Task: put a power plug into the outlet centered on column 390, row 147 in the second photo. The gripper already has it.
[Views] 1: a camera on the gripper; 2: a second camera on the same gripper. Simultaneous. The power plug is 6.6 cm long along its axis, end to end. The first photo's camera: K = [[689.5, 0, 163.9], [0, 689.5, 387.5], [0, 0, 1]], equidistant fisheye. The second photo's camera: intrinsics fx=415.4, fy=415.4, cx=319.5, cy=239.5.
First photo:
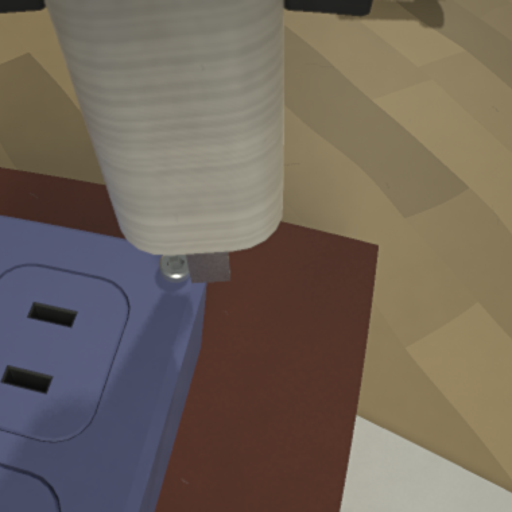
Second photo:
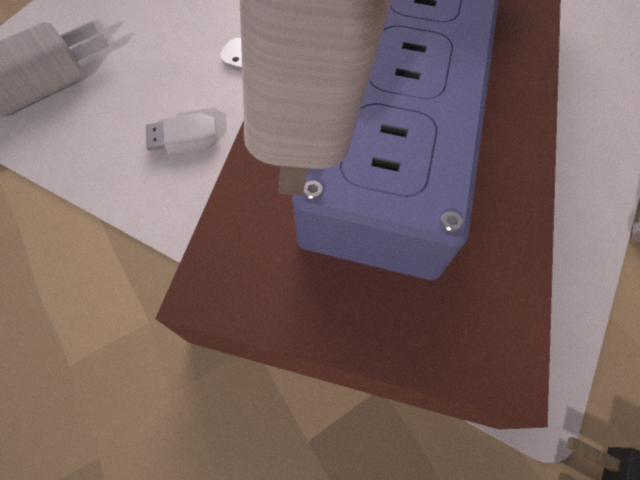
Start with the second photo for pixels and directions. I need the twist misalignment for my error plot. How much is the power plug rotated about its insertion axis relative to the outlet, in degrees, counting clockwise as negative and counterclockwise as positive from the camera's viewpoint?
15°
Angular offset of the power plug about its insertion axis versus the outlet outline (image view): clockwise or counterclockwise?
counterclockwise
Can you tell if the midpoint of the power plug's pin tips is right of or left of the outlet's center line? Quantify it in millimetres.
26.7 mm left
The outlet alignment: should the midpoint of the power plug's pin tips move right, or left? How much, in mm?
26.7 mm right
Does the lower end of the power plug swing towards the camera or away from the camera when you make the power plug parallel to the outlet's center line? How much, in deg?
5 degrees away
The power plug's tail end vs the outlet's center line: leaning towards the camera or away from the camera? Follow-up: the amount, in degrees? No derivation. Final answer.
5 degrees away
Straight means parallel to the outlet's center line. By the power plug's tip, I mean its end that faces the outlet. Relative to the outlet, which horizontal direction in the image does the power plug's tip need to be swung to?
Right
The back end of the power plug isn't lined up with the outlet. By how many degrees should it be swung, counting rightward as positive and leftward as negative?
-7°
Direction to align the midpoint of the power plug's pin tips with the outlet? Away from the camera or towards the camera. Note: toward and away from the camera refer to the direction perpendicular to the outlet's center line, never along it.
Away
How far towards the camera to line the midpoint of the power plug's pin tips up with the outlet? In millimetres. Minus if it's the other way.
-17.0
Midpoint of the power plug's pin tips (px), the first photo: (209, 246)
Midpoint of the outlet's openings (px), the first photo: (39, 346)
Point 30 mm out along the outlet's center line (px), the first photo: (4, 233)
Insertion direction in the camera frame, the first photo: [0.00, 0.43, 0.90]
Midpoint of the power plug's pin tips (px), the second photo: (291, 173)
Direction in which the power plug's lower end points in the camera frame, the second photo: [-0.13, 0.48, 0.86]
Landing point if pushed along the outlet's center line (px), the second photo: (293, 189)
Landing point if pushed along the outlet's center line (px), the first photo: (207, 273)
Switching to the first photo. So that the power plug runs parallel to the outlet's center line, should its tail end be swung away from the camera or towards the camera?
Away
